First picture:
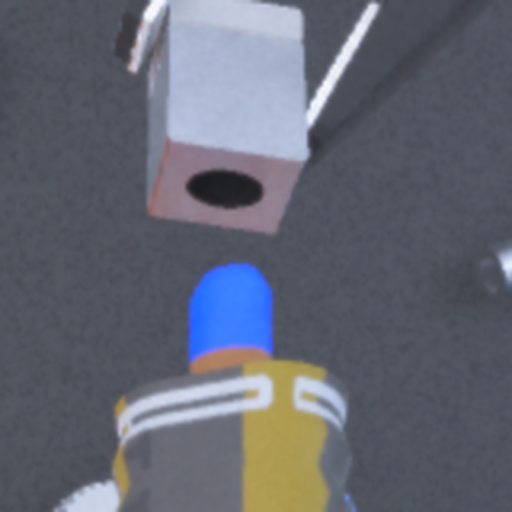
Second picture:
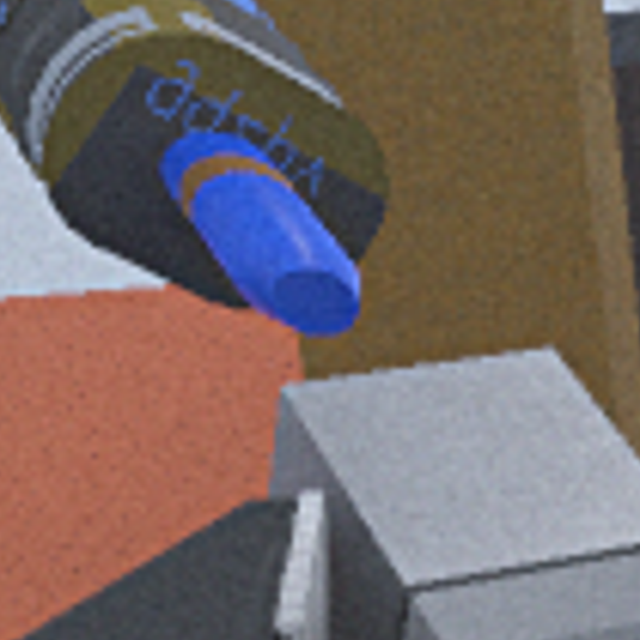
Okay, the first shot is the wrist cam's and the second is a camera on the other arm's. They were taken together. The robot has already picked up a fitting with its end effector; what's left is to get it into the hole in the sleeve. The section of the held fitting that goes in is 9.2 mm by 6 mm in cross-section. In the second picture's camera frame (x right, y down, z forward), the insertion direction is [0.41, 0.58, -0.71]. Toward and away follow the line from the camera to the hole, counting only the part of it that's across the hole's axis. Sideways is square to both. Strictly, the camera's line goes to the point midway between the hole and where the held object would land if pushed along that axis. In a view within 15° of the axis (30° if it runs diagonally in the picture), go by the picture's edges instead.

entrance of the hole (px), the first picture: [225, 189]
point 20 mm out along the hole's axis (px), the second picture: [278, 271]
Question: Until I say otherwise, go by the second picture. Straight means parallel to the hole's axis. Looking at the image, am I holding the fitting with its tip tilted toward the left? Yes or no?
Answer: No
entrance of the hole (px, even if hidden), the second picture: [402, 456]
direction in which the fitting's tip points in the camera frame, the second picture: [0.42, 0.53, -0.74]
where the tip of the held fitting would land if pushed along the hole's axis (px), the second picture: [404, 435]
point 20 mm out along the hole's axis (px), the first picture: [227, 330]
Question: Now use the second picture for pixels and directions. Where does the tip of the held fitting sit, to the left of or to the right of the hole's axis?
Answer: right
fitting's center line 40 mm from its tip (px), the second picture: [114, 34]
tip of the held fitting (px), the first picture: [230, 277]
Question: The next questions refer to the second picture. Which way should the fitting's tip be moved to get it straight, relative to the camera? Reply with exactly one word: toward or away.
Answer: away
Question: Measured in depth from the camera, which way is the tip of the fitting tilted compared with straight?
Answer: Toward the camera
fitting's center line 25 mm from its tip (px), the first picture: [229, 478]
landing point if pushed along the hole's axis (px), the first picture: [228, 180]
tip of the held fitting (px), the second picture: [315, 302]
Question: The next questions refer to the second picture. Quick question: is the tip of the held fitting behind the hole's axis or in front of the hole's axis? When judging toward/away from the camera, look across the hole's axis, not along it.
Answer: in front
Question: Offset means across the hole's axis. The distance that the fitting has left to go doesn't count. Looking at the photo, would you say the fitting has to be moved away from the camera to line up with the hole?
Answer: Yes
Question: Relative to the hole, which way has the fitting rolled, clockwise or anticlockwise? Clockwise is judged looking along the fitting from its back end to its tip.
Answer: anticlockwise
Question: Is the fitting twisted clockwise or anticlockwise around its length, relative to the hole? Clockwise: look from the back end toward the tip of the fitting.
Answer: anticlockwise
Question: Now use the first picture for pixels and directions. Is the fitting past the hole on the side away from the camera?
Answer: No
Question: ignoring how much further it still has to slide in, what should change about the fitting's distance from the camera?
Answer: make it farther
